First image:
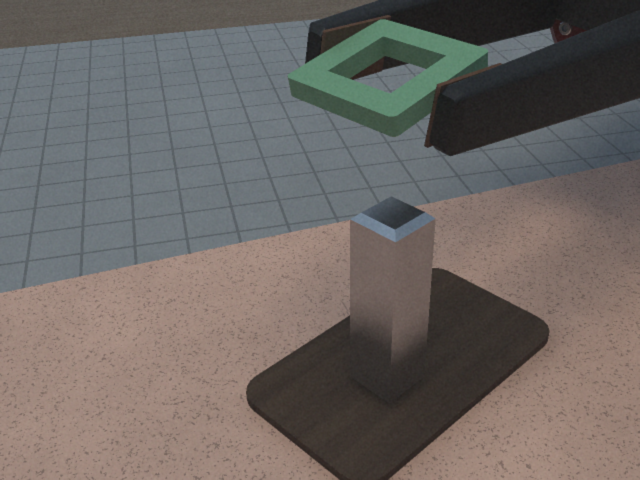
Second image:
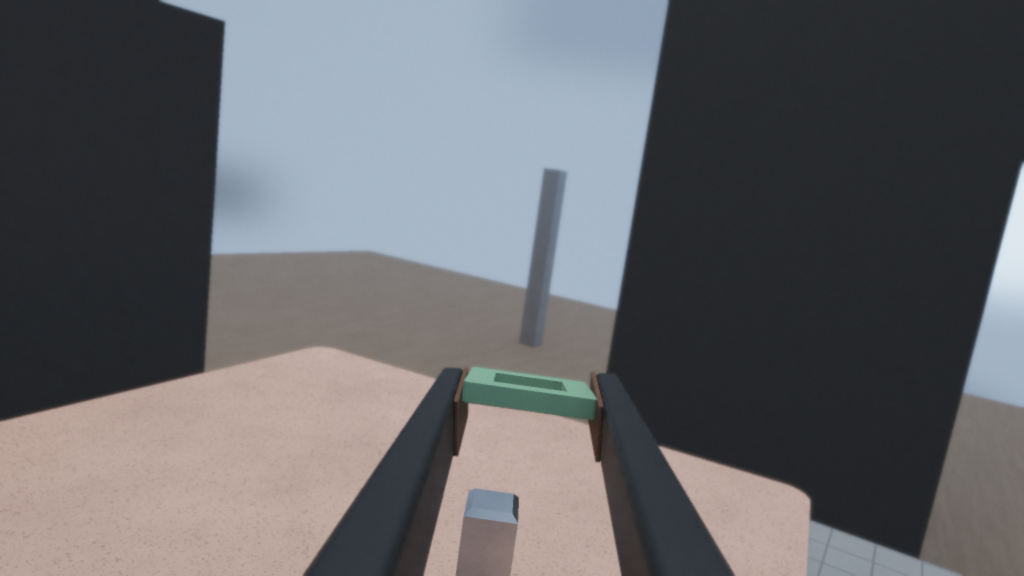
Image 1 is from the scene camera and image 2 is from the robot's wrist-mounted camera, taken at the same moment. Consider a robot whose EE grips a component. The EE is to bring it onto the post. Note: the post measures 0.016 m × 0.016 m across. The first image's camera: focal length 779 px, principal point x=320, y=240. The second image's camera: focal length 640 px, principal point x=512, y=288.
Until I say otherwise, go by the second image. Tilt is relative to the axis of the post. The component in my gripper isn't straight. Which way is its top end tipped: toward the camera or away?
Away from the camera.
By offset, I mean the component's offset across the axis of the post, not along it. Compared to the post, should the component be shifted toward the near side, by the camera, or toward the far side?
Toward the far side, 2.9 mm.
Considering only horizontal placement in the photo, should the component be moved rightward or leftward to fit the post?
It should be moved leftward.
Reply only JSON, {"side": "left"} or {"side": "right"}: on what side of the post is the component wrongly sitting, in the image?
{"side": "right"}
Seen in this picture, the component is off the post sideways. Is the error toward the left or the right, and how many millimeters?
Toward the right, 5.6 mm
